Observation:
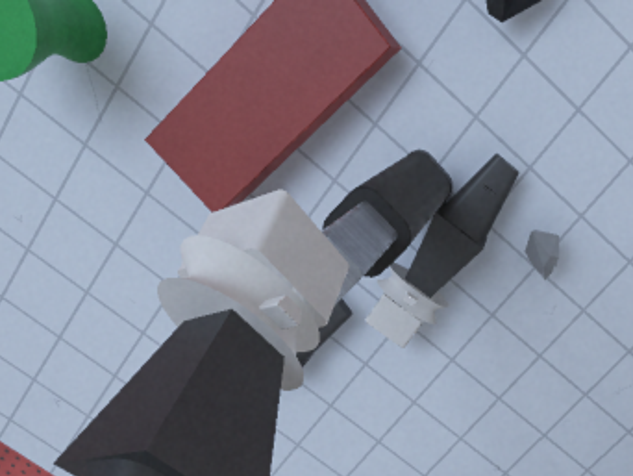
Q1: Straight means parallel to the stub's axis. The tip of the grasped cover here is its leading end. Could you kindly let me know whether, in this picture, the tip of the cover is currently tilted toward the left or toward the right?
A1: The tip is tilted toward the right.

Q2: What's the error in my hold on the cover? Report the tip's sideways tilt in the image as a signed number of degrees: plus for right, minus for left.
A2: 8°

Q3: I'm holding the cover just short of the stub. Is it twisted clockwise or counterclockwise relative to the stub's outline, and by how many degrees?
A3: Clockwise, 20 degrees.

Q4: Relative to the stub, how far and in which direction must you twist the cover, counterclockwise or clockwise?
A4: Twist it 20° counterclockwise.

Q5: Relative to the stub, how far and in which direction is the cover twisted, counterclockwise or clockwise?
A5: It's twisted 20° clockwise.

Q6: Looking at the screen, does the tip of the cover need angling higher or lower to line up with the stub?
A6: Lower

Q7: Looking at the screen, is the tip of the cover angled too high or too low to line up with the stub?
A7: Too high

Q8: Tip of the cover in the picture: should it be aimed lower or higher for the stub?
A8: lower

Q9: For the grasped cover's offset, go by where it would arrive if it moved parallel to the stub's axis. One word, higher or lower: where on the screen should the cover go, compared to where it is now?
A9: lower

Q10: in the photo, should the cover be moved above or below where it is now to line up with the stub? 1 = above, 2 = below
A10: 2

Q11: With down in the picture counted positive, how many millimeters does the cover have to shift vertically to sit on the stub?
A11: 13 mm
